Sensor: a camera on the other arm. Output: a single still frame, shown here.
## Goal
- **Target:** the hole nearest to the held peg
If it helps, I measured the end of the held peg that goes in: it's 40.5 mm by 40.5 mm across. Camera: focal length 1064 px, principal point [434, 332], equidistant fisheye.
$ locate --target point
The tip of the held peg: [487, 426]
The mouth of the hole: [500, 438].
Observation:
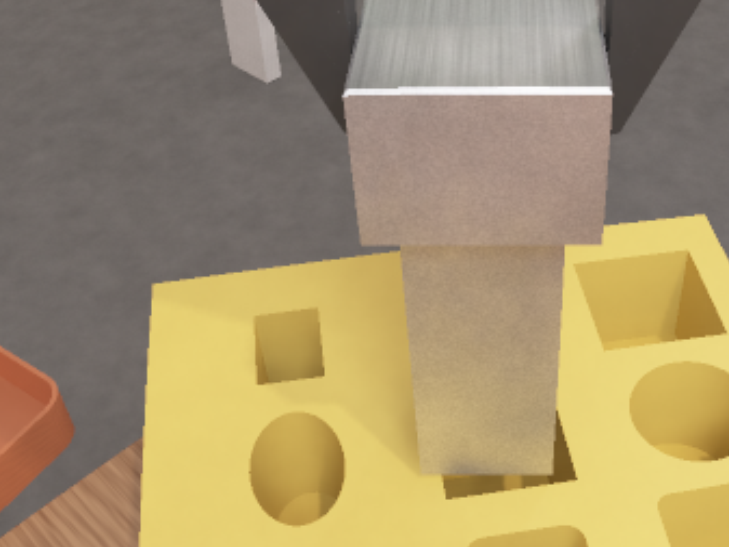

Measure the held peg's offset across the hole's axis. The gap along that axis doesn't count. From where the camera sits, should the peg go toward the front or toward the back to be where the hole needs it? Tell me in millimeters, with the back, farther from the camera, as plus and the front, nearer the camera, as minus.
-4 mm
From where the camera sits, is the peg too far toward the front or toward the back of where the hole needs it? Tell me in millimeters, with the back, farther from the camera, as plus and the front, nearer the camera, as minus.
+4 mm
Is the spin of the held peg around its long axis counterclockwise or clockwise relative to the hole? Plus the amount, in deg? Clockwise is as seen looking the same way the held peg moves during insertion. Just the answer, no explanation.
11° clockwise
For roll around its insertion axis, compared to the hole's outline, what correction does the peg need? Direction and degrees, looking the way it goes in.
Counterclockwise 11°
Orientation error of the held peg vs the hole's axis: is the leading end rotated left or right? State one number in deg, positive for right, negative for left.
0
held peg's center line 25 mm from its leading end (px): [486, 374]
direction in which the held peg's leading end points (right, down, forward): [0.05, 0.70, 0.71]
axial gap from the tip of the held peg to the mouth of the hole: 0.2 cm
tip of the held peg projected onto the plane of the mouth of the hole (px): [487, 429]
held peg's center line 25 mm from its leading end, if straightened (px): [487, 374]
